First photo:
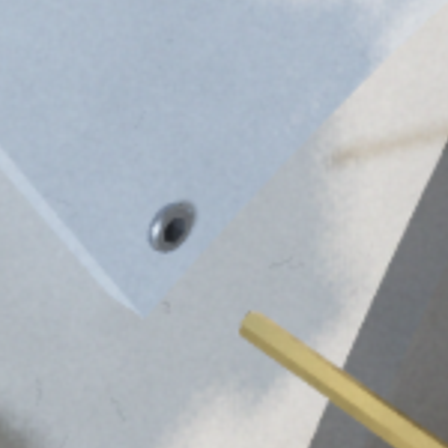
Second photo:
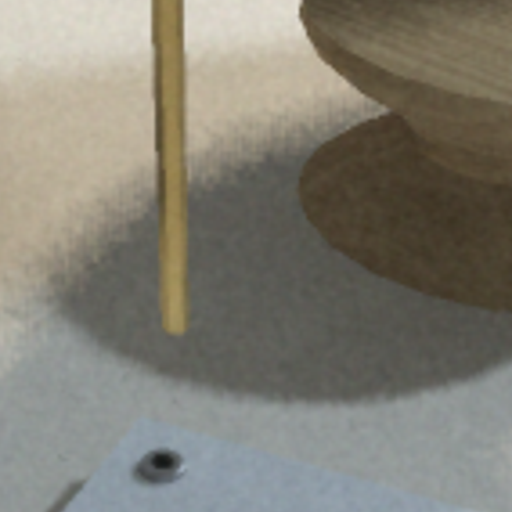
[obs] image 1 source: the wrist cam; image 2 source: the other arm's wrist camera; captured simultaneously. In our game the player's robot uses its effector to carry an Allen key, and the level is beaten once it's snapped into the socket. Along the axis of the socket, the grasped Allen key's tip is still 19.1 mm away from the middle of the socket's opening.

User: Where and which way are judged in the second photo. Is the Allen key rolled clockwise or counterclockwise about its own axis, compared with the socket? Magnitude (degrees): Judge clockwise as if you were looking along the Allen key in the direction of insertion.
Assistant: Unclear from this view: probably between 28° clockwise and 5° counterclockwise. A closer look or another angle would help.
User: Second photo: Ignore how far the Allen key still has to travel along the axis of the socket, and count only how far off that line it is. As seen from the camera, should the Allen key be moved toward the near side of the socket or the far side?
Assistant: near
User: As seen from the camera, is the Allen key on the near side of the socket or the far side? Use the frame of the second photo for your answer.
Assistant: far
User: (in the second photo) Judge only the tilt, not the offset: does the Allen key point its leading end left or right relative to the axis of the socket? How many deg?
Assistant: 0°
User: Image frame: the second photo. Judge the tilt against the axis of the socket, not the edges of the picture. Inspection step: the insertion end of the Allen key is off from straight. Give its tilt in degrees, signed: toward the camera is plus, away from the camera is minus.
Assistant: 2°
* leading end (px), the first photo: (248, 322)
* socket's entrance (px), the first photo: (174, 230)
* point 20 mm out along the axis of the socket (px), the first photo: (280, 295)
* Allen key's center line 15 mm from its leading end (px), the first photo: (337, 385)
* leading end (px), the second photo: (175, 328)
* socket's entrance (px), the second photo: (162, 461)
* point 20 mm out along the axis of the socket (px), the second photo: (158, 340)
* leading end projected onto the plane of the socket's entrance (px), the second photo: (177, 443)
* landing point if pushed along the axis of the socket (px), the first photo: (148, 258)
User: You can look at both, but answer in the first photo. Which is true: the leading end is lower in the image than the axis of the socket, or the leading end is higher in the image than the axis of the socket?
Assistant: lower
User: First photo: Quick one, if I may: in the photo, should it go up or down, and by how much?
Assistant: Up, 5 mm
